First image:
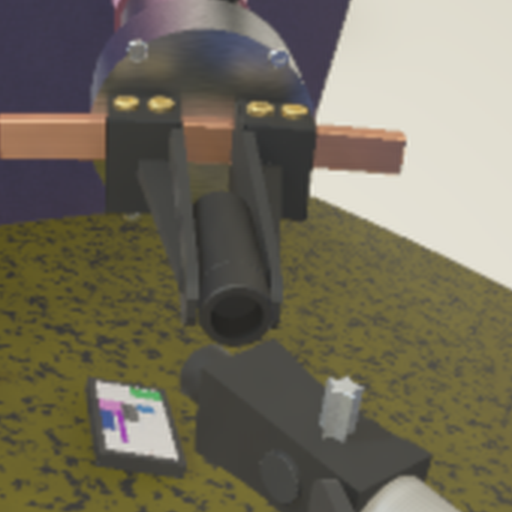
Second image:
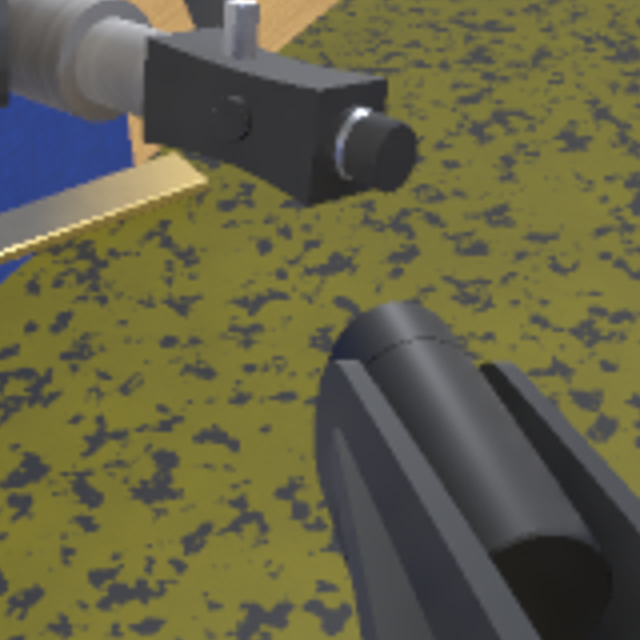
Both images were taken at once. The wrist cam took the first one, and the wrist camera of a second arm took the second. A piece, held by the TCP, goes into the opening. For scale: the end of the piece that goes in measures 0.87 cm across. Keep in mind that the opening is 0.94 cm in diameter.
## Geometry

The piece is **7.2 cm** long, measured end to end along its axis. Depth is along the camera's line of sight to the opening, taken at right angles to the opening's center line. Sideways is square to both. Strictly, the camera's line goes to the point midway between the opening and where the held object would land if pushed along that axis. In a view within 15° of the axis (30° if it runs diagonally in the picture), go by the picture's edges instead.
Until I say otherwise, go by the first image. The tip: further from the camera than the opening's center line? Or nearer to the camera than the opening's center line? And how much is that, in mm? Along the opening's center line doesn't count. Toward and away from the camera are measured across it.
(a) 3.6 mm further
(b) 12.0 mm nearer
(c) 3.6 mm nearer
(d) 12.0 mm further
b

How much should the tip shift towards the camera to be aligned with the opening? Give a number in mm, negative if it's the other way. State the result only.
-12.0

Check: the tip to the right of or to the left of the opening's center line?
left

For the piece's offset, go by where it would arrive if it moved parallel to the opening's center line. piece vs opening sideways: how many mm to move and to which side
6.6 mm, right

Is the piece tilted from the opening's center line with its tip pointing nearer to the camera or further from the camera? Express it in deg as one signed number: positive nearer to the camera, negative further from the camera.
7.7

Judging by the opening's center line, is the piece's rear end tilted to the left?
no

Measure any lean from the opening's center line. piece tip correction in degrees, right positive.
34.2
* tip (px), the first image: (201, 369)
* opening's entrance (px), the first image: (237, 317)
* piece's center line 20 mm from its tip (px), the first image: (295, 443)
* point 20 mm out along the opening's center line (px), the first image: (247, 383)
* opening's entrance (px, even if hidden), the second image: (391, 362)
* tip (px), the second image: (396, 158)
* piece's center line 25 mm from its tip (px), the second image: (243, 105)
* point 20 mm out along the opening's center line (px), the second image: (340, 280)
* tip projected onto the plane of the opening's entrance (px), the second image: (491, 264)
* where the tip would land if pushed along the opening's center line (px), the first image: (190, 263)
